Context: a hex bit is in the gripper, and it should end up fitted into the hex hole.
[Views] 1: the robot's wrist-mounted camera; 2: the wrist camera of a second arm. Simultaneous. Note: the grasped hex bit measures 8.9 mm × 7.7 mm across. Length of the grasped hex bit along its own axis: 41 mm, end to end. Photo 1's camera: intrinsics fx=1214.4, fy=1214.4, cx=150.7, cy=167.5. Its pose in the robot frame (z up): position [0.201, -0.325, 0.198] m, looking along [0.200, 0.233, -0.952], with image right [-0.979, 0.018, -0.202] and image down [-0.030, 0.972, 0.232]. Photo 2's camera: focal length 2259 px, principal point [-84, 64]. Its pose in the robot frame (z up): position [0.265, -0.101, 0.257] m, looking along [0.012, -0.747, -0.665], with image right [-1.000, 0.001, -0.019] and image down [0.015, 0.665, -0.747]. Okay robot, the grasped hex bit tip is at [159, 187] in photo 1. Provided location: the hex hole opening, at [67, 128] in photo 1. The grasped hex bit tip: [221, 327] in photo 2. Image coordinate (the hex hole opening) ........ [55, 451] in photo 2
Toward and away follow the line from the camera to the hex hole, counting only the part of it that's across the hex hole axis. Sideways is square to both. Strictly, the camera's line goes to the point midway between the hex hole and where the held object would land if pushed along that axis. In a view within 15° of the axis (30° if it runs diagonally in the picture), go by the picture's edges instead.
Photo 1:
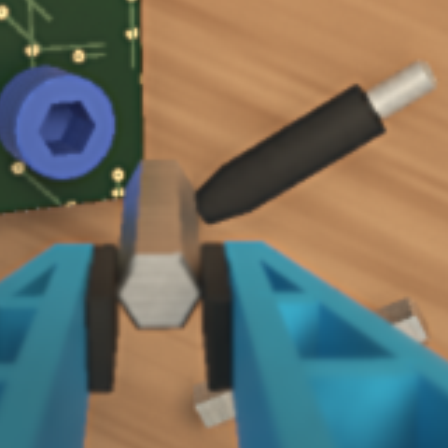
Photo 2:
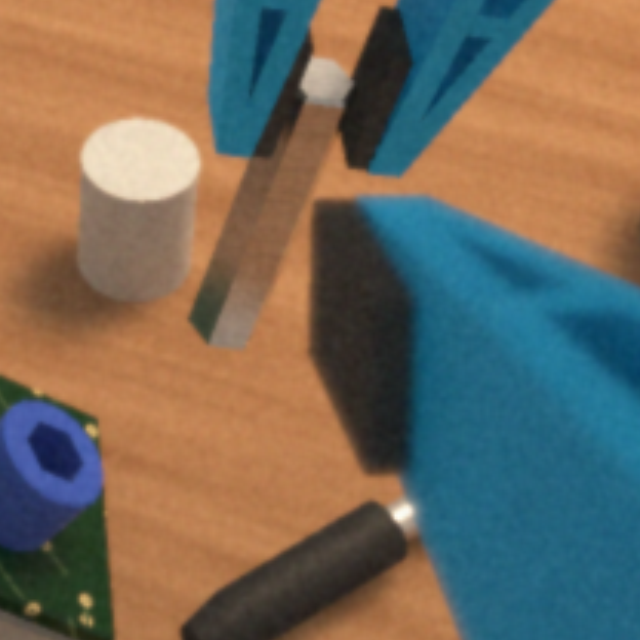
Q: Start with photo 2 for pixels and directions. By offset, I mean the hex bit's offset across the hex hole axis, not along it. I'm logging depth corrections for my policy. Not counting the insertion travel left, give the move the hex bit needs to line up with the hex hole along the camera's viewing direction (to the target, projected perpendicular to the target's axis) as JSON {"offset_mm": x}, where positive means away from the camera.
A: {"offset_mm": 0.9}
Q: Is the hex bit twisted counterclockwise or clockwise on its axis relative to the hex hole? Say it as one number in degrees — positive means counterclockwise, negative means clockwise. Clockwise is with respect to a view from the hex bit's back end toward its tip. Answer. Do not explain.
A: 0
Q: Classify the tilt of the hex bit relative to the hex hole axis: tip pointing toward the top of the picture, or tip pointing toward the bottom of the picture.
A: Down
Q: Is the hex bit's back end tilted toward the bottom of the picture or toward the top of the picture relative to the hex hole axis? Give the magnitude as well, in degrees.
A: 18 degrees up
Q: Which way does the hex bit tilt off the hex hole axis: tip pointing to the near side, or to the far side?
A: Far side
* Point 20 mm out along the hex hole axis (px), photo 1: [115, 154]
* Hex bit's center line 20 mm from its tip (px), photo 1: [159, 231]
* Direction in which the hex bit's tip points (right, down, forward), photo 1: [0.01, -0.23, 0.97]
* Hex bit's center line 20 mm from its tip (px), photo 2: [267, 213]
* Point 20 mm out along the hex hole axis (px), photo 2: [150, 367]
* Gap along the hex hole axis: 32.5 mm
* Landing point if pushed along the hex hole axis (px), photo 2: [63, 466]
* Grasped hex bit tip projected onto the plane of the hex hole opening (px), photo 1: [74, 140]
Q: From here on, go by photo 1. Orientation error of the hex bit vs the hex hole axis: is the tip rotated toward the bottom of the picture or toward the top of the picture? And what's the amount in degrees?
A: 12 degrees up
